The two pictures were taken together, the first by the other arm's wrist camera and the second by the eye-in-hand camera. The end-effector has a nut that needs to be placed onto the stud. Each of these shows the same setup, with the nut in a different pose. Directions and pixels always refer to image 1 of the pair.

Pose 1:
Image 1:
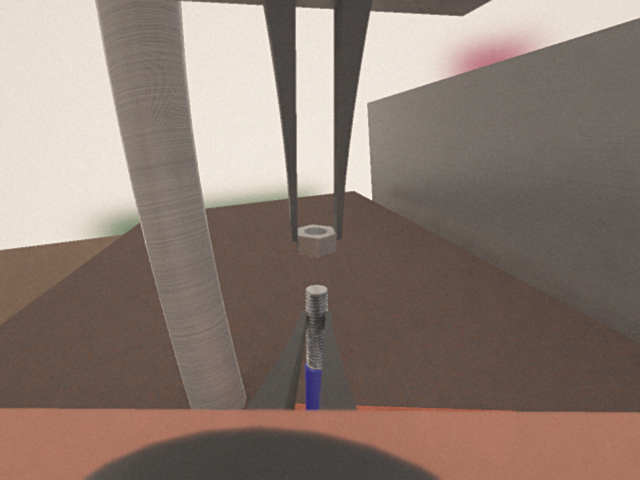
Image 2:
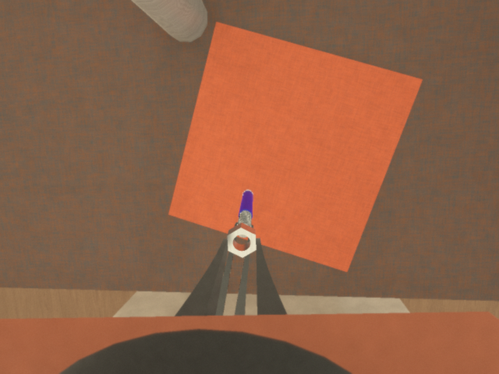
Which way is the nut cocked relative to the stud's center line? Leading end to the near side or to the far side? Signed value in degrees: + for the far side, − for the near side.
5

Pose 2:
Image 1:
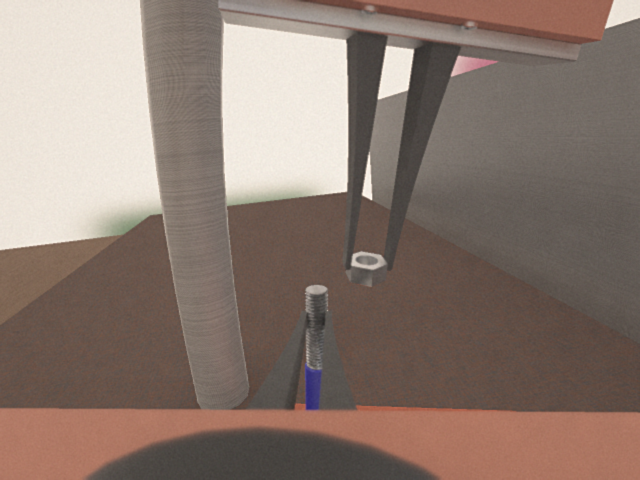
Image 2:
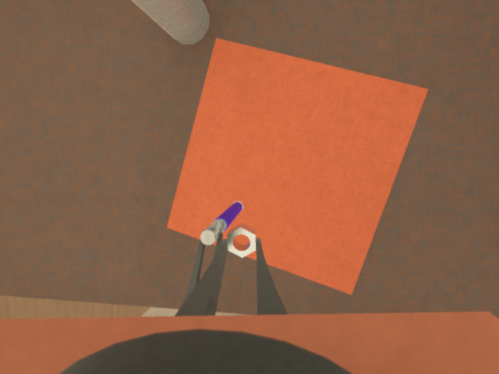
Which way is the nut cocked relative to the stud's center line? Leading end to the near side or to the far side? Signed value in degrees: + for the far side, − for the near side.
7

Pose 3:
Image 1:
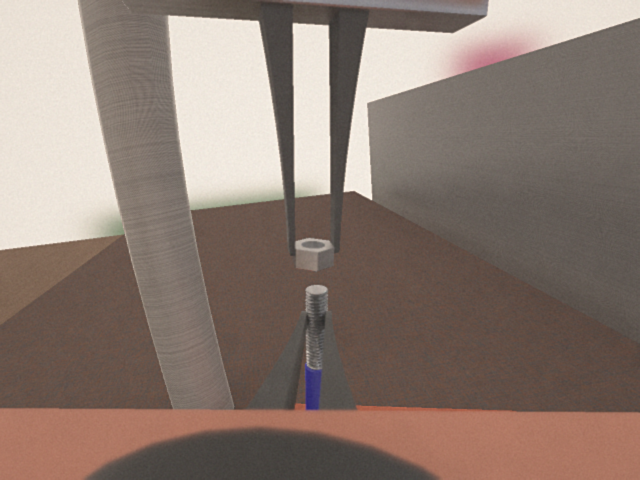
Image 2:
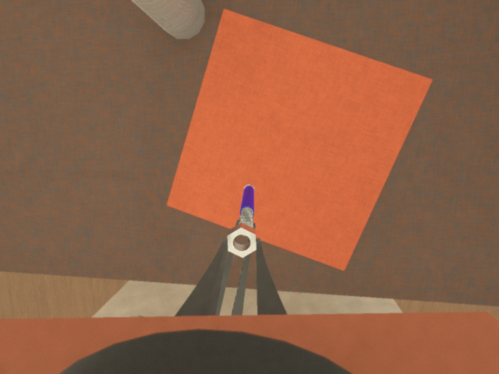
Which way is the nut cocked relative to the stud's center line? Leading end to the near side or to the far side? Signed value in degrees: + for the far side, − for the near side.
3

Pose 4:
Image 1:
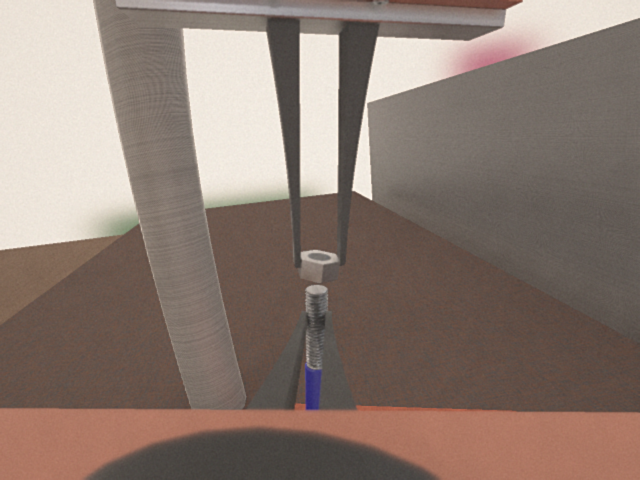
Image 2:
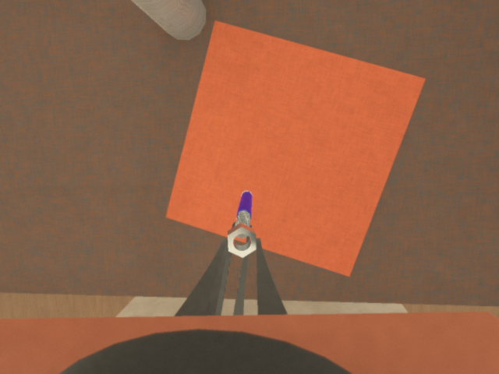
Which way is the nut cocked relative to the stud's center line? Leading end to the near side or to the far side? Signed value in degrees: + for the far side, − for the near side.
1

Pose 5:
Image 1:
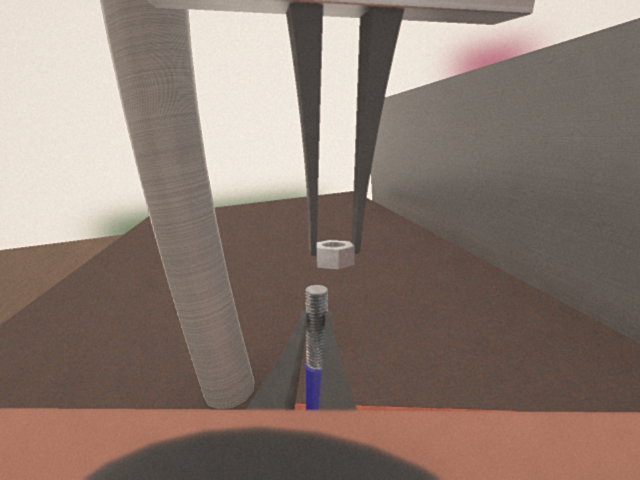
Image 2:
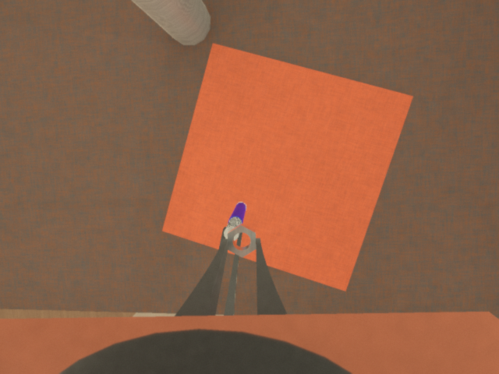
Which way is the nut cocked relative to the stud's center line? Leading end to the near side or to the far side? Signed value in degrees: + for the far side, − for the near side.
-3
